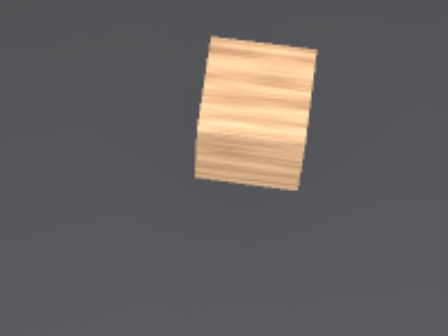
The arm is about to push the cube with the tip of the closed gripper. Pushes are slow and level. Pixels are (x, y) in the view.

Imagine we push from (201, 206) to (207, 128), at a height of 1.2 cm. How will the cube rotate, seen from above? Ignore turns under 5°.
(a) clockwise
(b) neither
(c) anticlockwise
a
